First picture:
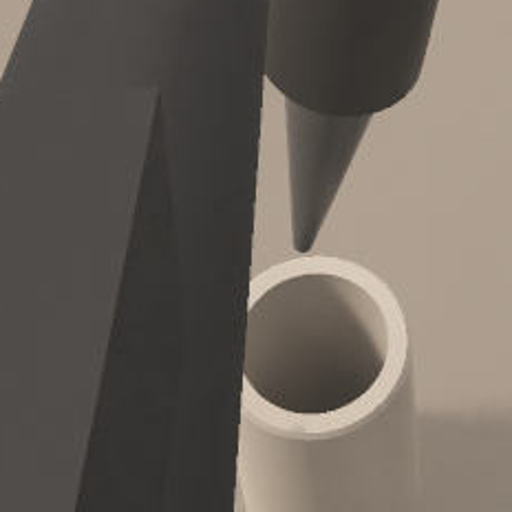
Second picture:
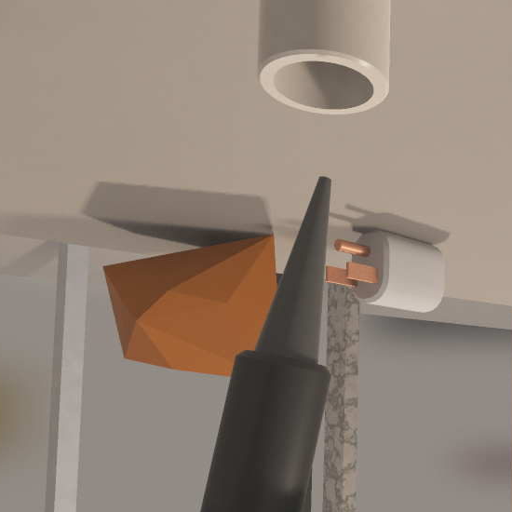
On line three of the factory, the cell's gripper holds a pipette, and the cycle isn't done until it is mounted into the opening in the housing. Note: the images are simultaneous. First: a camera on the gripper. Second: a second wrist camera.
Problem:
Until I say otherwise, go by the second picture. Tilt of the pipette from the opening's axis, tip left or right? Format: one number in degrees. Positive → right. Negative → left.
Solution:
+10
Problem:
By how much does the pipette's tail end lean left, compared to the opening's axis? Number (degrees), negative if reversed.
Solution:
+10
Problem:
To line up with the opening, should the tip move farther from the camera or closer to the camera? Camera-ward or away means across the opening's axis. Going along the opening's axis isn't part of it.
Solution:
closer
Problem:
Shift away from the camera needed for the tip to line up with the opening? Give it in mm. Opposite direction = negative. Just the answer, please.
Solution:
-2
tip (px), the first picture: (302, 243)
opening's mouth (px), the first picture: (313, 341)
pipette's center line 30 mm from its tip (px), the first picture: (345, 17)
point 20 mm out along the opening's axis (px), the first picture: (296, 208)
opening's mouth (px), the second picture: (324, 87)
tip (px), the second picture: (325, 178)
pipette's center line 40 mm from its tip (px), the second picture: (262, 464)
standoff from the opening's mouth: 12 mm
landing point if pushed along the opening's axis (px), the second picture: (327, 93)
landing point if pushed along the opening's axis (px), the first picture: (312, 321)
